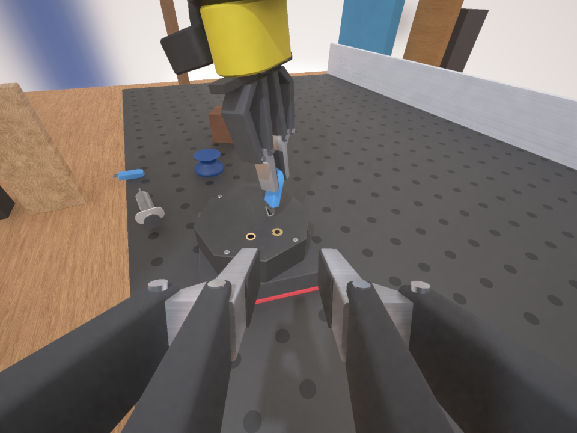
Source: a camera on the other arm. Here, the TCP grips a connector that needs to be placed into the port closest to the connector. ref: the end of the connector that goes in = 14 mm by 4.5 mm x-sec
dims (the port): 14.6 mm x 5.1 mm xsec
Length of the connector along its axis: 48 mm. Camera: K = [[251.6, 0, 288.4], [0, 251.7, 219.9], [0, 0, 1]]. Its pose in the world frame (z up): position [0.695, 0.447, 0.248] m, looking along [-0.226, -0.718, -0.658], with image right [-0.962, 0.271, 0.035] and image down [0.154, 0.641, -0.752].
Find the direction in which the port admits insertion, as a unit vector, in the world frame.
[0.00, 0.00, -1.00]
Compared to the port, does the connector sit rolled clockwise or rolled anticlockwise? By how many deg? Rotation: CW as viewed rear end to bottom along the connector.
Can't tell exactly from this view: somewhere between 6° clockwise and 24° anticlockwise. A closer look or another angle would help.
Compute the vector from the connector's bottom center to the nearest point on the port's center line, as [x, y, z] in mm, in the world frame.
[-0.9, -8.0, 0.0]
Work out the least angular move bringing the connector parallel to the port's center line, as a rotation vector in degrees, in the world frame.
[-1, 9, 0]
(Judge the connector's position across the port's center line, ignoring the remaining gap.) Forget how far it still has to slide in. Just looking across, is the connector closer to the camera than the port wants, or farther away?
closer
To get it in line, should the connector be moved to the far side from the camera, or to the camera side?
To the far side from the camera, 8.0 mm.
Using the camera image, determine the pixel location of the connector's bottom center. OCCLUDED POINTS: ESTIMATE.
[270, 209]
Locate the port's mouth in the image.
[269, 211]
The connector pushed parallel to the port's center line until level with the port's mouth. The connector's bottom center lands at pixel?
[270, 215]
